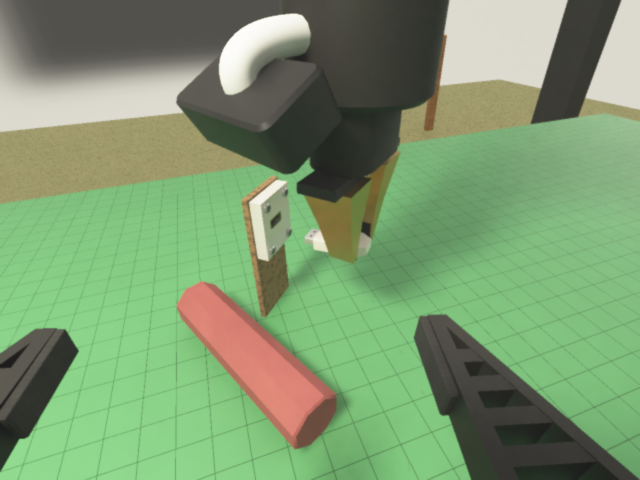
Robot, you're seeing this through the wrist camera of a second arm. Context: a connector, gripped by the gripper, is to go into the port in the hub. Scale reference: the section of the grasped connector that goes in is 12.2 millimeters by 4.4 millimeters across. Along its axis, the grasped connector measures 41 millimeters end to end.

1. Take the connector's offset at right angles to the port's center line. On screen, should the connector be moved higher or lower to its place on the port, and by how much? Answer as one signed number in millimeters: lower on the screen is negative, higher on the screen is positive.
+6.0 mm

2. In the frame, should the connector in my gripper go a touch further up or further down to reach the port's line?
up

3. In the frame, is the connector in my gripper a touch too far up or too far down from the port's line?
down
